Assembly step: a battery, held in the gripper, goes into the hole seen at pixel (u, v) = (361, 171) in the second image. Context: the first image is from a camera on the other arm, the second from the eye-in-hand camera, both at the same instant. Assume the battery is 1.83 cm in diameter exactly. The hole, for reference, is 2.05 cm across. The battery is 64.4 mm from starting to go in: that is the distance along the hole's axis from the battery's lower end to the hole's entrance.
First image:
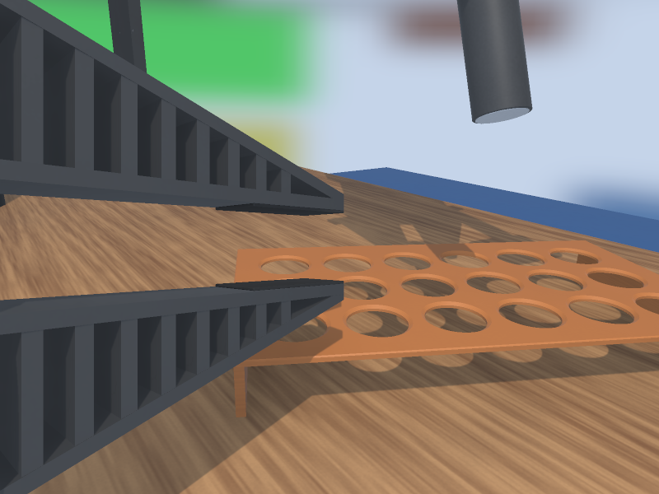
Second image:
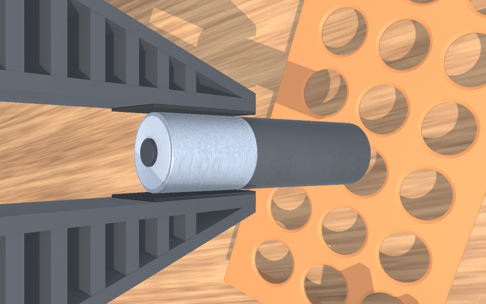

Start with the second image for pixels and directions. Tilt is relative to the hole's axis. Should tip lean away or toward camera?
away
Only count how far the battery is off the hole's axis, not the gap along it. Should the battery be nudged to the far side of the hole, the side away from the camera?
Yes
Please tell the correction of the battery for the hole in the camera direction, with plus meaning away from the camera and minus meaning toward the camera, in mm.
+19.2 mm
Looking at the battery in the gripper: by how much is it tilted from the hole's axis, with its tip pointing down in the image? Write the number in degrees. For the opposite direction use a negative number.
1.4
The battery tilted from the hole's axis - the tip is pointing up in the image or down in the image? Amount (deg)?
Down, 1.4°
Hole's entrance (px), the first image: [428, 284]
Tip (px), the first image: [501, 116]
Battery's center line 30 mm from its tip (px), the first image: [490, 23]
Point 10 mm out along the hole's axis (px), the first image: [430, 260]
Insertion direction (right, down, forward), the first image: [-0.02, 0.95, 0.32]
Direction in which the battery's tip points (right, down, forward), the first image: [0.13, 0.99, 0.01]
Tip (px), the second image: [347, 153]
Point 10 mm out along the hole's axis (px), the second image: [353, 172]
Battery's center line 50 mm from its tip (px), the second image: [207, 152]
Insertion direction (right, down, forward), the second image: [0.54, 0.00, 0.84]
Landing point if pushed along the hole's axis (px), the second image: [407, 153]
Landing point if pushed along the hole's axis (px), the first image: [477, 299]
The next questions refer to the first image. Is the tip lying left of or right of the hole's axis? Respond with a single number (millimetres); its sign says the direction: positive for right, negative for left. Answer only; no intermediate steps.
18.4
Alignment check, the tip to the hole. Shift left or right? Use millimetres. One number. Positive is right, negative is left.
-18.4
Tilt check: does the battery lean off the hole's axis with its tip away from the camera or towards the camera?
Towards
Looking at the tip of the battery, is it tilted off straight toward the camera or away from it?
Toward
